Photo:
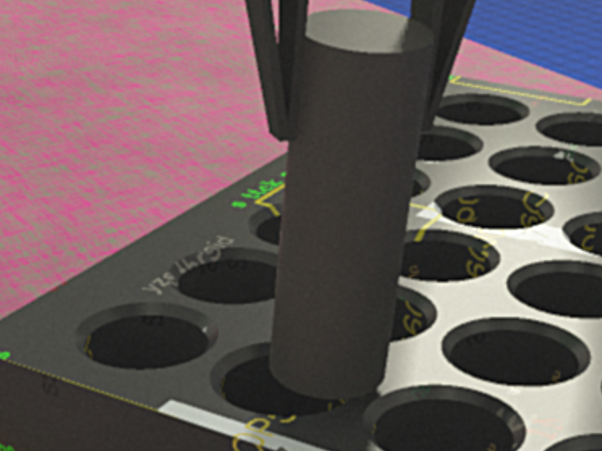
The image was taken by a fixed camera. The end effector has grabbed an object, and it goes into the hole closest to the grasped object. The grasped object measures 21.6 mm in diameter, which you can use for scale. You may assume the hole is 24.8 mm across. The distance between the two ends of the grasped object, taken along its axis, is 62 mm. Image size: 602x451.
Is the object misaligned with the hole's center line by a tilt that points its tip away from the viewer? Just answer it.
Yes
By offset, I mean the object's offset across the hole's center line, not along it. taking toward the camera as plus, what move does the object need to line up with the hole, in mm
-2 mm
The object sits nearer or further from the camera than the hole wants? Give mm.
Nearer, 2 mm.
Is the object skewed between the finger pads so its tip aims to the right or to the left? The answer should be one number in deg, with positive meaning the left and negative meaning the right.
0
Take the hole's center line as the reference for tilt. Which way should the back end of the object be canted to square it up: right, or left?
It should be canted left.
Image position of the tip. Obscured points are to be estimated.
[327, 367]
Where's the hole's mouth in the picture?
[286, 376]
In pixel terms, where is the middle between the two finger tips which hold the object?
[350, 132]
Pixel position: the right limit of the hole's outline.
[352, 378]
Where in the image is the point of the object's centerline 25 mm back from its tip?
[341, 245]
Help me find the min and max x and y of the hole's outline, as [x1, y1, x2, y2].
[220, 345, 351, 410]
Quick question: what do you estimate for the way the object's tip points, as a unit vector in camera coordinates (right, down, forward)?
[-0.06, 0.81, 0.58]
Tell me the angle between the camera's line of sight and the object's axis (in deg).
59°
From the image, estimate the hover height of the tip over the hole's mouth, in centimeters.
0.3 cm
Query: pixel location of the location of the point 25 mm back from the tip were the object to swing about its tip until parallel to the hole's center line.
[331, 242]
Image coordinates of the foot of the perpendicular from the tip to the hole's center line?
[286, 361]
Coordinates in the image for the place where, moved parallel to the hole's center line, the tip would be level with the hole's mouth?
[326, 383]
